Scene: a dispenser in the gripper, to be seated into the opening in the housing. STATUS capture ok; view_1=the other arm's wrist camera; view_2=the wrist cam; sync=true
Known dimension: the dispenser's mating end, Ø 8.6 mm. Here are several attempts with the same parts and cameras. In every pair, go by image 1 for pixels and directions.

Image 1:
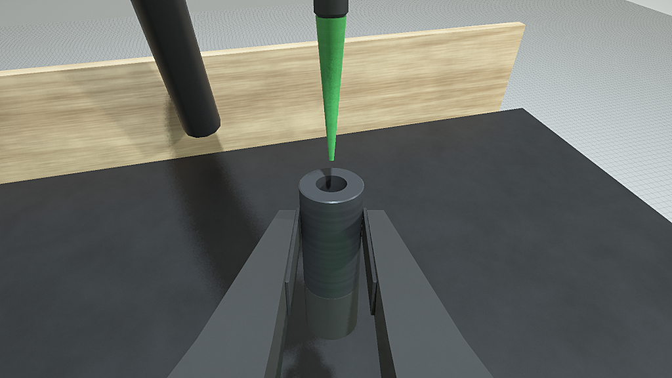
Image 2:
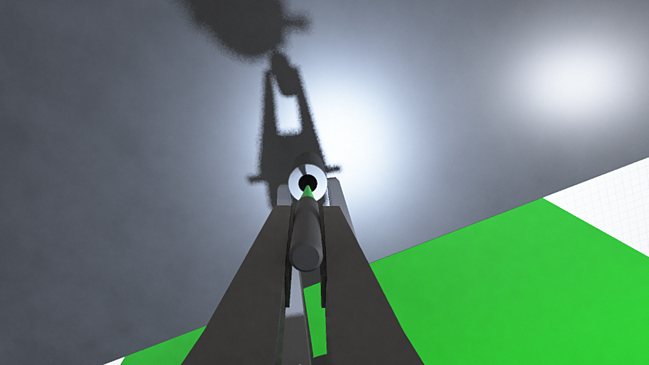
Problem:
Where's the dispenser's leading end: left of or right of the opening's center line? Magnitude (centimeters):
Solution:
0.0 cm

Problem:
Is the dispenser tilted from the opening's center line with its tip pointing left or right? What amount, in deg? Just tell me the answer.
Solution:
0 deg

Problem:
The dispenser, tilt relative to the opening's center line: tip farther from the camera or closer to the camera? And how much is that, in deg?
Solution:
0 deg

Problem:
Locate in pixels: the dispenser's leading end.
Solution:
[331, 159]

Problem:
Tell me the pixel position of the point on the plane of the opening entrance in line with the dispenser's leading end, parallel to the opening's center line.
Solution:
[331, 183]

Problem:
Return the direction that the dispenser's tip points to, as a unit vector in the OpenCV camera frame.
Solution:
[0.00, 0.83, 0.55]

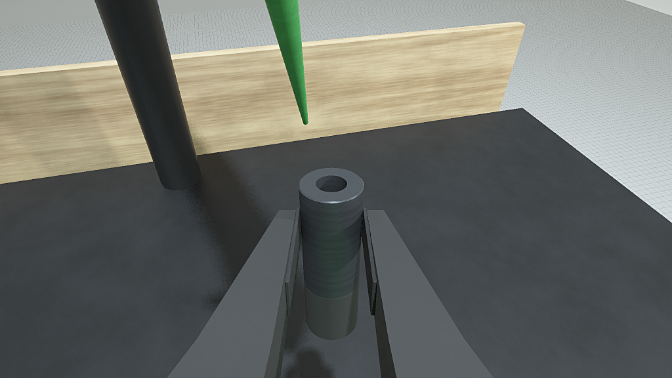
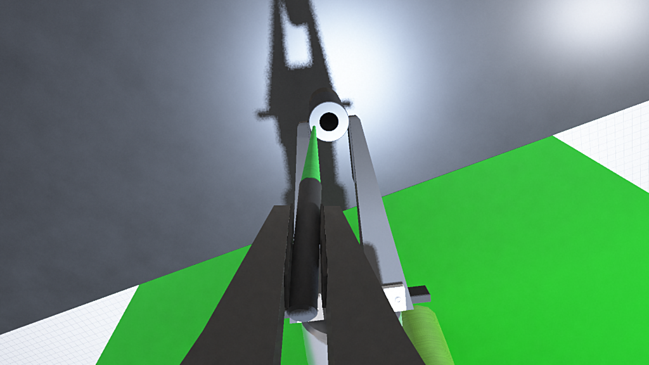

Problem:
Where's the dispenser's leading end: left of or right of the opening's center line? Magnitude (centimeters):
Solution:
0.8 cm left

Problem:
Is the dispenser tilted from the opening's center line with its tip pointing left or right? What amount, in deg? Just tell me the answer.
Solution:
6 deg right

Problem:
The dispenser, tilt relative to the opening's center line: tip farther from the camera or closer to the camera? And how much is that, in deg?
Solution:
20 deg farther

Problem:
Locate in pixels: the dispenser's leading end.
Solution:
[305, 122]

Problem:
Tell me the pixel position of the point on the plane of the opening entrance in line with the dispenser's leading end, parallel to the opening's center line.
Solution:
[308, 179]

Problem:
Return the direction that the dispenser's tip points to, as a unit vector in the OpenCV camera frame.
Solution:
[0.09, 0.59, 0.80]

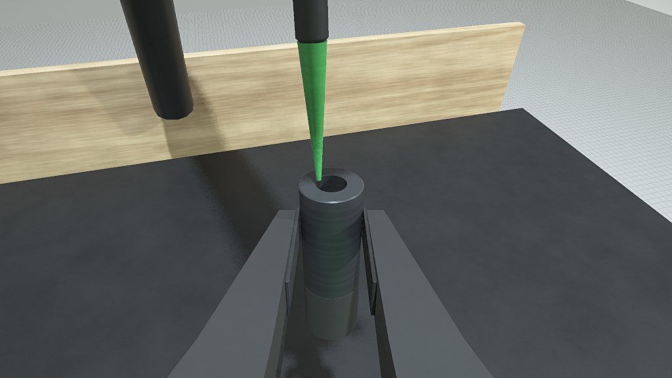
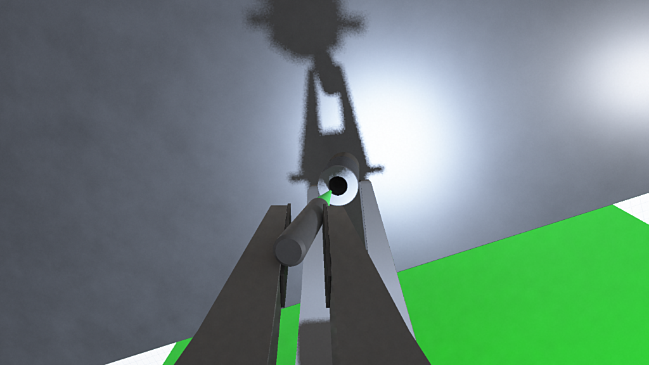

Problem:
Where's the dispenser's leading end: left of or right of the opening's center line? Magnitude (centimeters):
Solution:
0.4 cm left

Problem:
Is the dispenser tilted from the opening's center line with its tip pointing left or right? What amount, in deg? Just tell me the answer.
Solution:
1 deg right

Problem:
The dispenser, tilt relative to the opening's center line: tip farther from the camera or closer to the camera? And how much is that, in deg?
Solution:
3 deg closer

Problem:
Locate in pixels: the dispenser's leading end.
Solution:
[318, 179]

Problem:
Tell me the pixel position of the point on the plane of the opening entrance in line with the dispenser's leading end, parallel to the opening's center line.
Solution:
[318, 186]

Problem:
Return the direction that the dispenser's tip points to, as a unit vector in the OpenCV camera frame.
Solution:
[0.02, 0.86, 0.51]

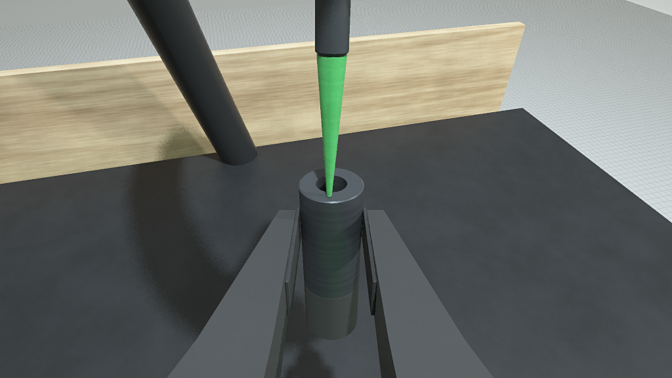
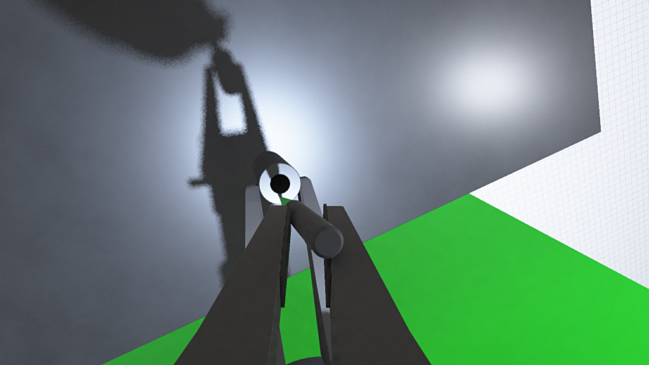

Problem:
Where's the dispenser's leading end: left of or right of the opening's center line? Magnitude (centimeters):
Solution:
0.1 cm left

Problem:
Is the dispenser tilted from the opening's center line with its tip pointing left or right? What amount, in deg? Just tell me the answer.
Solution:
1 deg left

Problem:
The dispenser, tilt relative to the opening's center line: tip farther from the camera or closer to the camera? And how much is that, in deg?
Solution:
5 deg closer

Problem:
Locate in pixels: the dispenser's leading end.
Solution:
[329, 195]

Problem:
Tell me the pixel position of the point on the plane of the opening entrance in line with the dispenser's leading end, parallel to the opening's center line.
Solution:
[329, 196]

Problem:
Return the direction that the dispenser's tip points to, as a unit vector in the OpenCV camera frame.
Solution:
[-0.02, 0.88, 0.47]

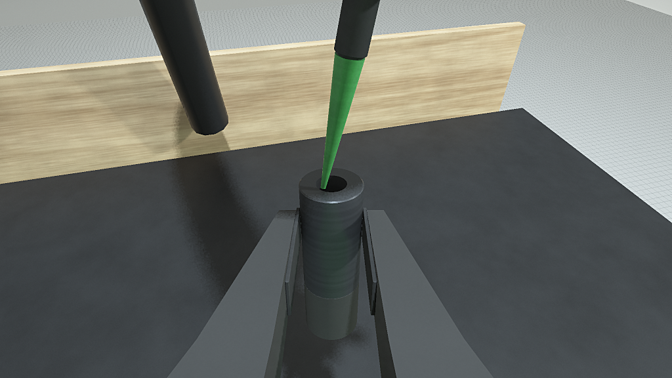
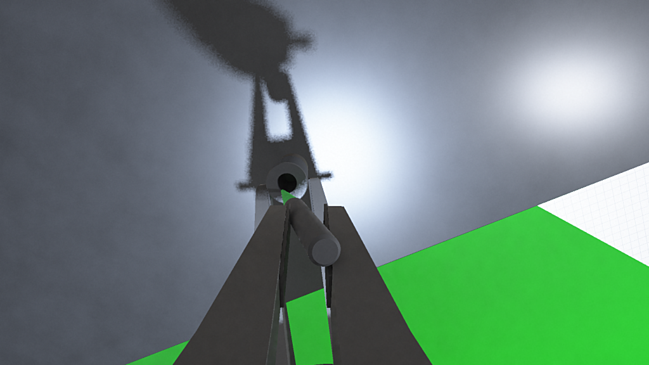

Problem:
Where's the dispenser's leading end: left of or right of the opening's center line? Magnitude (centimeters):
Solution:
0.3 cm left

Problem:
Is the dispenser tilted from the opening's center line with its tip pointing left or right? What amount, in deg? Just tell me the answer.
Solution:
10 deg left

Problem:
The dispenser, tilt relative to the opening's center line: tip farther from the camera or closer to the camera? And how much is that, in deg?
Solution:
1 deg farther

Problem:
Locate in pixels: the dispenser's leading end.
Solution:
[323, 187]

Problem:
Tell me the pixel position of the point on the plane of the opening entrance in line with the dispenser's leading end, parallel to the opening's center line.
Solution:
[323, 189]

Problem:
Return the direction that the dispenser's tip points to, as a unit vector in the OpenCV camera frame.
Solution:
[-0.18, 0.81, 0.56]
